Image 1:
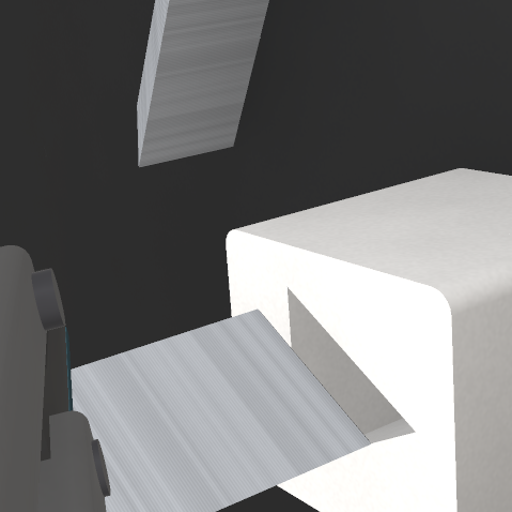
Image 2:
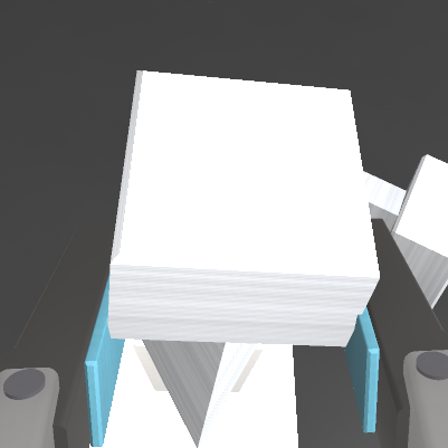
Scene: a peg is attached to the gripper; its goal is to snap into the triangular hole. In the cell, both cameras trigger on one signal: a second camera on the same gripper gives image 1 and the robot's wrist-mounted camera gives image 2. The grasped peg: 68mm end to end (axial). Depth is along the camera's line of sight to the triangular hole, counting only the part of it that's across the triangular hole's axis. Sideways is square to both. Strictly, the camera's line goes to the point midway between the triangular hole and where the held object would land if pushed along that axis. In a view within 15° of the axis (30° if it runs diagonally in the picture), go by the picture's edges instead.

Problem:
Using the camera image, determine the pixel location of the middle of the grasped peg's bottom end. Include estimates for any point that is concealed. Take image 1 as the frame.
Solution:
(299, 406)

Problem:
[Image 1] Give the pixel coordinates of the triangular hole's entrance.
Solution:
(330, 393)

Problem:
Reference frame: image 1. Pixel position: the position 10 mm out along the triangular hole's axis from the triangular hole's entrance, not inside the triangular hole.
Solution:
(275, 414)

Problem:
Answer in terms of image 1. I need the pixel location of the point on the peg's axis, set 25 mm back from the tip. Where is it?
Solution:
(149, 464)

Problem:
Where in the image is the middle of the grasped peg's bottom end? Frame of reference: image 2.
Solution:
(199, 373)

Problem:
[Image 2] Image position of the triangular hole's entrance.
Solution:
(197, 385)

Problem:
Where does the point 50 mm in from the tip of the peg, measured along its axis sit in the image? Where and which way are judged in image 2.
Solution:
(231, 232)

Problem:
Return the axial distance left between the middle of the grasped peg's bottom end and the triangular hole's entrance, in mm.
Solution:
5.8 mm

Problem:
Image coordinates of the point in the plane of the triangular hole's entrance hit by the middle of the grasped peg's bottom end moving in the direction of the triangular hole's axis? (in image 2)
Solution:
(196, 385)

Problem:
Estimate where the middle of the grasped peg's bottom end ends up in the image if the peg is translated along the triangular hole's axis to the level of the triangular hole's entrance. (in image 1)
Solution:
(330, 394)

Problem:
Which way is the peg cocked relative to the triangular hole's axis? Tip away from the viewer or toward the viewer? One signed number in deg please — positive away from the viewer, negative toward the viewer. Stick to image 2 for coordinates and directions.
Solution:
0

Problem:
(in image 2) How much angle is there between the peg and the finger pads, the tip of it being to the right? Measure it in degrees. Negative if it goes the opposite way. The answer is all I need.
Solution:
-8

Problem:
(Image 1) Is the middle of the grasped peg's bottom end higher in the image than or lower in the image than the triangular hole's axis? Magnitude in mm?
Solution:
lower, 0.1 mm
